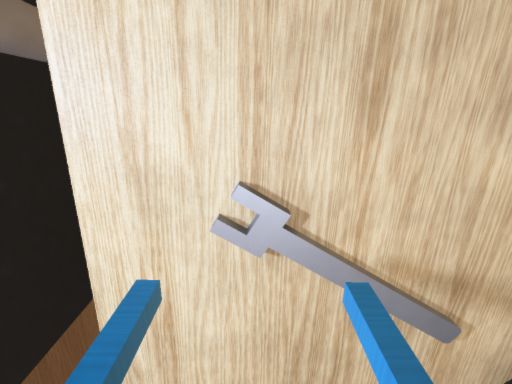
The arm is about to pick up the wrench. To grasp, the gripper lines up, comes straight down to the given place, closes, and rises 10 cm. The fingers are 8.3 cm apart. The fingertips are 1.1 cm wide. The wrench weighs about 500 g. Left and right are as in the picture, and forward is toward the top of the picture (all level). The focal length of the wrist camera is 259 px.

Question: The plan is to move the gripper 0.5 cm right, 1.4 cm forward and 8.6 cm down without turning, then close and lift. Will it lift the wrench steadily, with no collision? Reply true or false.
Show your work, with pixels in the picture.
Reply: Open fingertips: (205, 196) and (314, 198)
Their height above the table: 0.7 cm
Way in: clear.
The fingers overlap it by 0.5 cm from their tips.
Width at the pads: 3.3 cm
Once gripped, the pads press on it about 15° from head-on.
Weight: about 500 g
Center of mass: (337, 269), 9.5 cm horizontally from the middle of where it's gripped
That's more twist than the pads can resist.
Answer: false
